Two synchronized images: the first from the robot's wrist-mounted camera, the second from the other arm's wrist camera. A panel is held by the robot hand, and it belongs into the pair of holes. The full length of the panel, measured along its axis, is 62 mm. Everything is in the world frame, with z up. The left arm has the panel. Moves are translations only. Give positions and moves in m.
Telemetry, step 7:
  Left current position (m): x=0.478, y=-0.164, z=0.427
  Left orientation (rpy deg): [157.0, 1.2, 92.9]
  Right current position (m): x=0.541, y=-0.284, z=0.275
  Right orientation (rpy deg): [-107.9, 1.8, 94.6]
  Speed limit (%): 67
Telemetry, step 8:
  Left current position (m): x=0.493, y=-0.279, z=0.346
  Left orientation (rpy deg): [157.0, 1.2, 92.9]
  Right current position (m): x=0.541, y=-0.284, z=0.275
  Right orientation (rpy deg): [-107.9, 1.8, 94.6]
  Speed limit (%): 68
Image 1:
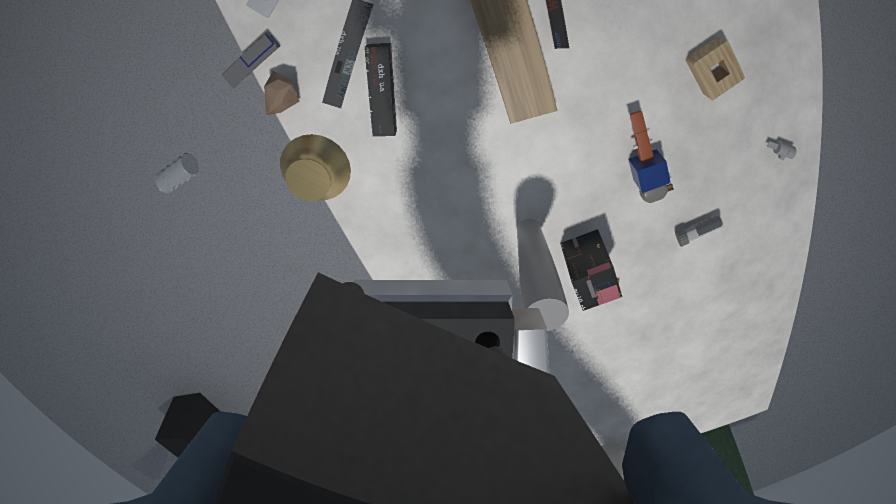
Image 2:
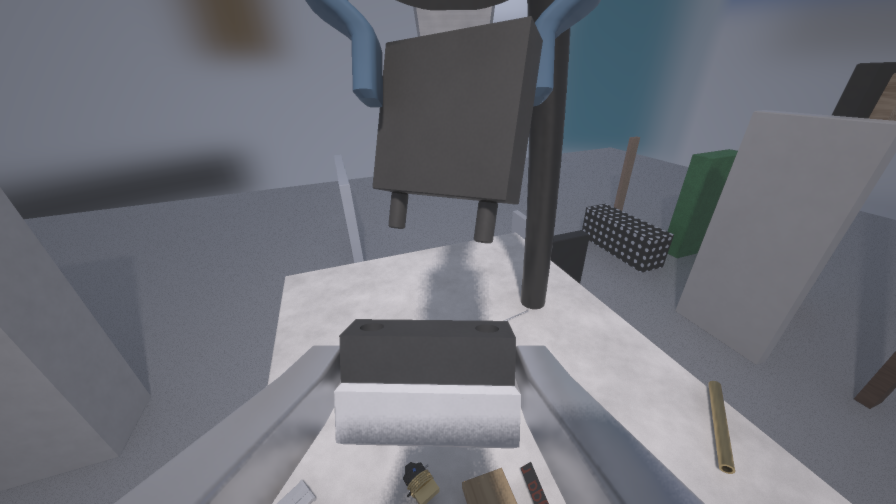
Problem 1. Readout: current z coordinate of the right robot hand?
0.275 m
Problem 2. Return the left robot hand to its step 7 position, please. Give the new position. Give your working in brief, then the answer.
Now at x=0.493, y=-0.279, z=0.346
Move by x=-0.015, y=0.115, z=0.081
x: 0.493 - 0.015 = 0.478
y: -0.279 + 0.115 = -0.164
z: 0.346 + 0.081 = 0.427
So: x=0.478, y=-0.164, z=0.427
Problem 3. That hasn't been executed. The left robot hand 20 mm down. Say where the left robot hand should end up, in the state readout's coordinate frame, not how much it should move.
x=0.493, y=-0.279, z=0.326
